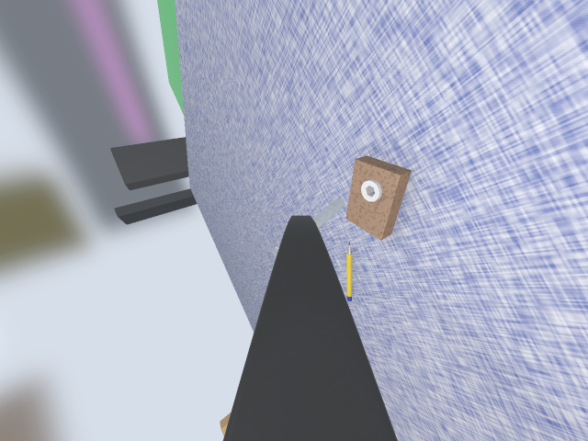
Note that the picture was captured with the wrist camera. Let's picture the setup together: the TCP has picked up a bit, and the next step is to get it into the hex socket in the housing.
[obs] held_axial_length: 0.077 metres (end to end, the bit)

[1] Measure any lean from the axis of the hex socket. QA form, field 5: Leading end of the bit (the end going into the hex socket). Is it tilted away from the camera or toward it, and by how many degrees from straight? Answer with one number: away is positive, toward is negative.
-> 16.4°
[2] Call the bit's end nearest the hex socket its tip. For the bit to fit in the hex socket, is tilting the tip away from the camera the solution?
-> No
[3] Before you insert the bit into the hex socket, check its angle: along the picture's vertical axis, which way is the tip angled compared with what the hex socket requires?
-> Up
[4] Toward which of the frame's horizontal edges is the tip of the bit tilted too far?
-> Toward the top edge
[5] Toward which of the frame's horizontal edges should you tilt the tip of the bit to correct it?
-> Toward the bottom edge
